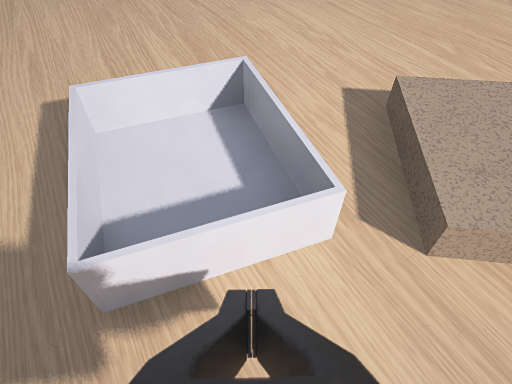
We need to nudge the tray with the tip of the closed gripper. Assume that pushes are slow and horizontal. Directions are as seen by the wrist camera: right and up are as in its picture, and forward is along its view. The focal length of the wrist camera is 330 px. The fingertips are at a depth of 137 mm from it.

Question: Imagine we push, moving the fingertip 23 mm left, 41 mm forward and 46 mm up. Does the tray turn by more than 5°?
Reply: No

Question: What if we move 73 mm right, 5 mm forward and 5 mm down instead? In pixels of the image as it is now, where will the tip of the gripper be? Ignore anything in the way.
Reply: (419, 317)

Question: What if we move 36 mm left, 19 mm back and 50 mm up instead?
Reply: (149, 190)

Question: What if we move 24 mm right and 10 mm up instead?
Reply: (308, 287)

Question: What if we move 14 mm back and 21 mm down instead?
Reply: (250, 381)

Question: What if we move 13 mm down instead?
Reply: (251, 341)

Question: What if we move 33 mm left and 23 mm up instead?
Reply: (172, 255)
